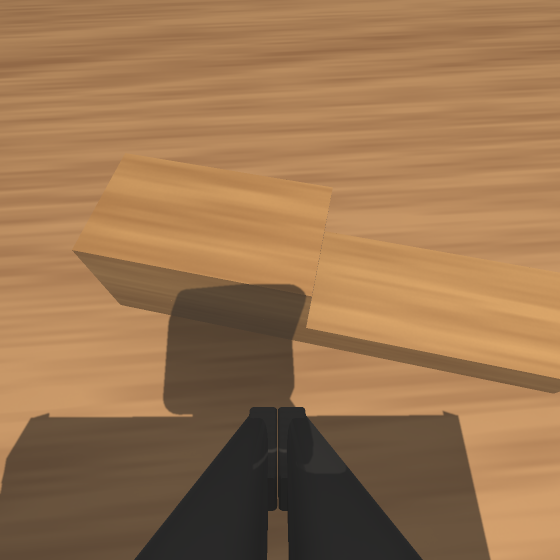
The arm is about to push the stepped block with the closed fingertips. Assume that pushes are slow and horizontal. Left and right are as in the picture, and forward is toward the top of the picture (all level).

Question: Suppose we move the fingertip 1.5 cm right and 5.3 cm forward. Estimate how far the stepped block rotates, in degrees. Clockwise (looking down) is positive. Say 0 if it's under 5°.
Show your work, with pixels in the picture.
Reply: The push goes from (277, 421) to (324, 244).
In the picture, it goes mostly up.
The center of mass is at (287, 269). Projected to the push's height, it's at (288, 247).
The push's line passes right of the center of mass.
Pushing up, right of the center of mass, turns it counterclockwise.
Answer: -21

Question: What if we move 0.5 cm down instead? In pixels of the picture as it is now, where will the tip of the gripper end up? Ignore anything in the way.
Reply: (277, 423)

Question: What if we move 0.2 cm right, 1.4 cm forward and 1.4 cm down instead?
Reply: (284, 378)
